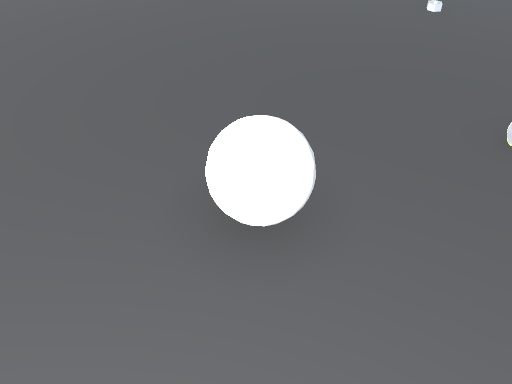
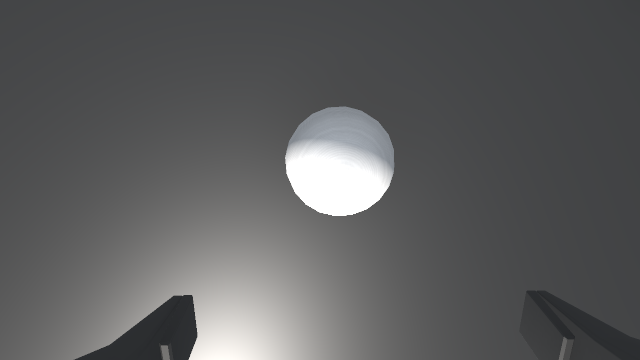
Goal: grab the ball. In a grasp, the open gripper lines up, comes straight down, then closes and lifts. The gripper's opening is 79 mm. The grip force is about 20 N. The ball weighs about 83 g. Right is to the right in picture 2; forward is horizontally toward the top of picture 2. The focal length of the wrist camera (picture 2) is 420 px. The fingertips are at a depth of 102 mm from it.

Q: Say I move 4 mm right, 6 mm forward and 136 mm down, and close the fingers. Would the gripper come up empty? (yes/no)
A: yes

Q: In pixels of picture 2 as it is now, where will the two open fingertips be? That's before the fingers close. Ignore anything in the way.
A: (270, 147) and (415, 146)

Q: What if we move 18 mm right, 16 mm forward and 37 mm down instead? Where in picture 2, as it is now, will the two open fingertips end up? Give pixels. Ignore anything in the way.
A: (278, 196) and (531, 193)

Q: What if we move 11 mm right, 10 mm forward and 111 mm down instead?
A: (278, 152) and (441, 151)
